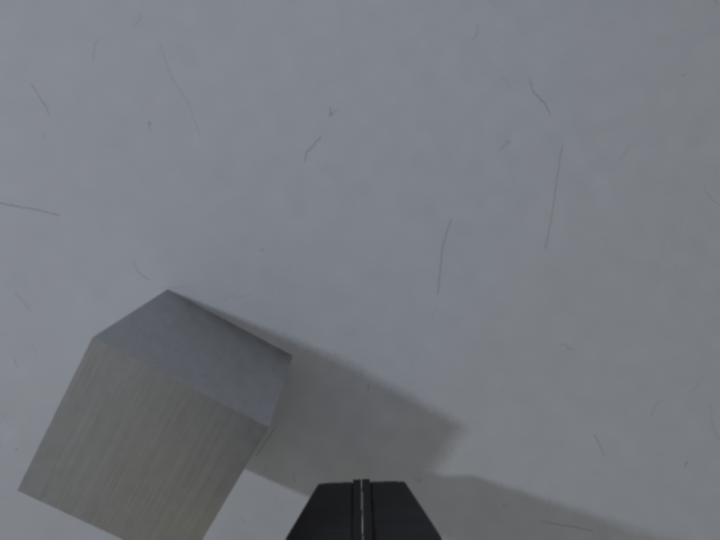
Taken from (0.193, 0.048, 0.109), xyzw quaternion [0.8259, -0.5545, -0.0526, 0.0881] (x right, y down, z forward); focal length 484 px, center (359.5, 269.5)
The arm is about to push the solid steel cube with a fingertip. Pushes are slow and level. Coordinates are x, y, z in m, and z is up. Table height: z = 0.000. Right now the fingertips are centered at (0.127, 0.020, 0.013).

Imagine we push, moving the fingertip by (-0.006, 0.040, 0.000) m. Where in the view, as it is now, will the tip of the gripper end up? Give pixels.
(181, 460)

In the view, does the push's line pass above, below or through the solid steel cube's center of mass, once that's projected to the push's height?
Below it

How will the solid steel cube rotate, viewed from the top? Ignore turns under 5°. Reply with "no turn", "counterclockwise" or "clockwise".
clockwise
